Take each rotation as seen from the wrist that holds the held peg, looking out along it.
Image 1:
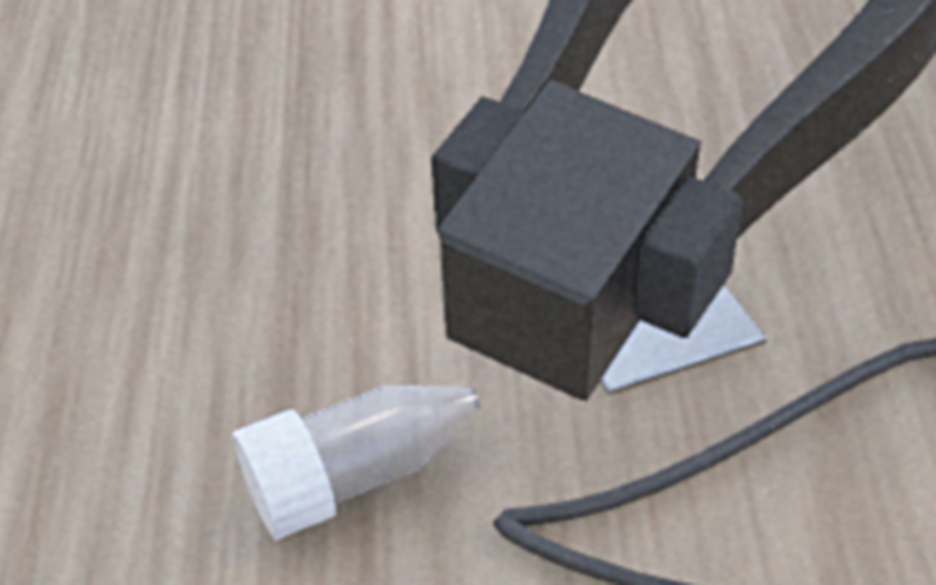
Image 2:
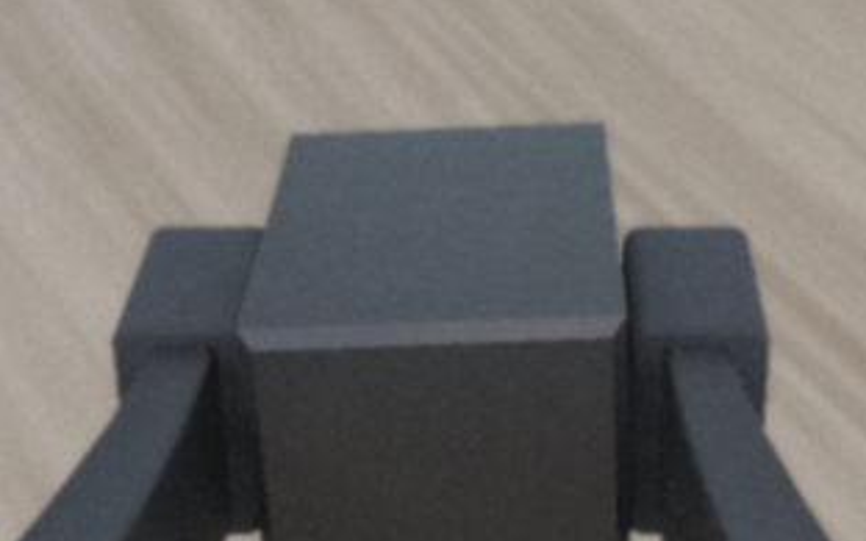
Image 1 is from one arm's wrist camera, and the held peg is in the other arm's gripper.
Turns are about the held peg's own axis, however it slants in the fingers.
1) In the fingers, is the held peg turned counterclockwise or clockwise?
Counterclockwise

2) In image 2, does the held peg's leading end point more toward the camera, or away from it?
Away
